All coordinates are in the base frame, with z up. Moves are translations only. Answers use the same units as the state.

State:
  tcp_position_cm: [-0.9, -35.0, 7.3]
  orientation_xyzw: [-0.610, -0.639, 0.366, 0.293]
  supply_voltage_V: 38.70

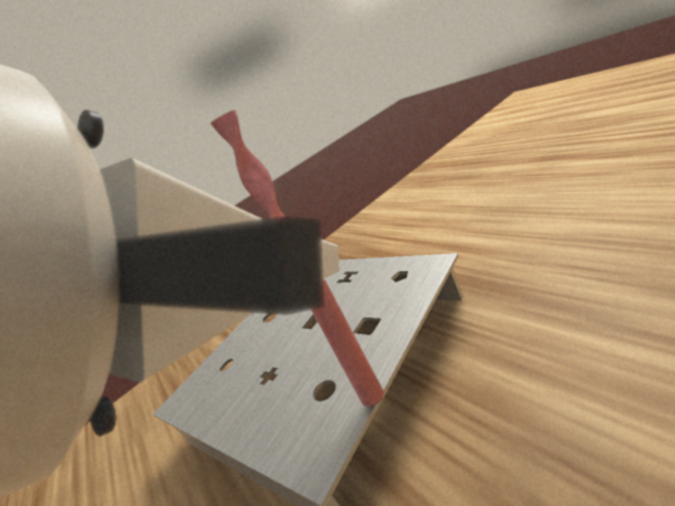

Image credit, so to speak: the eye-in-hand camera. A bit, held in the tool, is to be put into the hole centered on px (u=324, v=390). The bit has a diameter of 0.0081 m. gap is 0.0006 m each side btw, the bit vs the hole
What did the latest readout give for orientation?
[-0.610, -0.639, 0.366, 0.293]
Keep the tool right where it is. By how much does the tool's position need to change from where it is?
[0.0, 0.0, 0.0]
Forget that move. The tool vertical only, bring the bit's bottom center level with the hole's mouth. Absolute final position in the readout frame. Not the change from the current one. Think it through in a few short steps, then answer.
Now at [-0.9, -35.0, 7.3]
Move by [0.0, 0.0, -0.2]
x: -0.9 + 0.0 = -0.9
y: -35.0 + 0.0 = -35.0
z: 7.3 - 0.2 = 7.1
Answer: [-0.9, -35.0, 7.1]
